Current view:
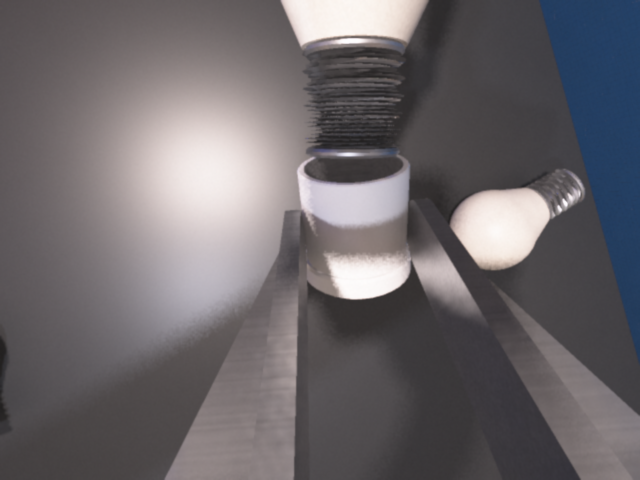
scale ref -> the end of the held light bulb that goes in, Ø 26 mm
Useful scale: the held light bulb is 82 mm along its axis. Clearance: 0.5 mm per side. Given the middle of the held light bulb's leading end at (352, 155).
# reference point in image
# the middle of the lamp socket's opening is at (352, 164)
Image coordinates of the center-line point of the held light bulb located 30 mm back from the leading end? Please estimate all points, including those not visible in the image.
(354, 29)
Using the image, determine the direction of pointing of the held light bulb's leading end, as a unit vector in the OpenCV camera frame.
[0.01, 0.96, 0.29]
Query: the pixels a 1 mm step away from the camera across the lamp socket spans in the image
1.2
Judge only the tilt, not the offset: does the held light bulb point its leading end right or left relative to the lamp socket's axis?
left
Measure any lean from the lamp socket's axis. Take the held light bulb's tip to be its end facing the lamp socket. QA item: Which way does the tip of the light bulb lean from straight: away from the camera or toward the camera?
The tip leans 13° toward the camera.
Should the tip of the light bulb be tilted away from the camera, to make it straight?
Yes
